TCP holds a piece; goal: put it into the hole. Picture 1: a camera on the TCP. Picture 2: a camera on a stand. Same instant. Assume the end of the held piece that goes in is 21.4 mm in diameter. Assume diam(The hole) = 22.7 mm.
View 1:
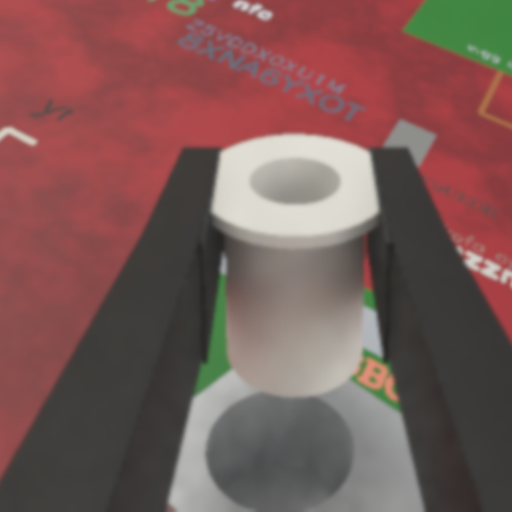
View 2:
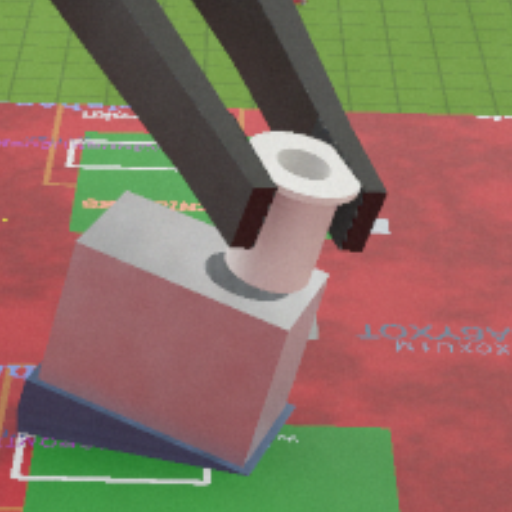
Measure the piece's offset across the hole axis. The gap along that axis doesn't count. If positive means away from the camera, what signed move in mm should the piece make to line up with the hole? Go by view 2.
+10.2 mm

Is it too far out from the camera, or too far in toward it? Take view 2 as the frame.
Too far in toward the camera, 10.2 mm.

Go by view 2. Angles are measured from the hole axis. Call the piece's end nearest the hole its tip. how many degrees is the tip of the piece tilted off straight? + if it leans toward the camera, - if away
-2°

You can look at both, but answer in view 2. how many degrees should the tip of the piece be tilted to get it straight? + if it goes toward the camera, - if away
+2°

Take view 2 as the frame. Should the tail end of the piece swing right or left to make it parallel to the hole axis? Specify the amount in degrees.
1° left
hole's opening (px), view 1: [279, 447]
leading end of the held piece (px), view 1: [294, 347]
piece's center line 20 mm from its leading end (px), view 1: [294, 238]
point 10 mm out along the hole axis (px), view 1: [279, 396]
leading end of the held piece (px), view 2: [267, 267]
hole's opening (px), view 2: [248, 276]
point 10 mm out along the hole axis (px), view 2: [258, 242]
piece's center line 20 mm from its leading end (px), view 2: [291, 199]
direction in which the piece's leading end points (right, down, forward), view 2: [-0.27, 0.83, 0.49]
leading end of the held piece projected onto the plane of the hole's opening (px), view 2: [257, 299]
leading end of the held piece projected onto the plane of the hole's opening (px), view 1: [294, 392]
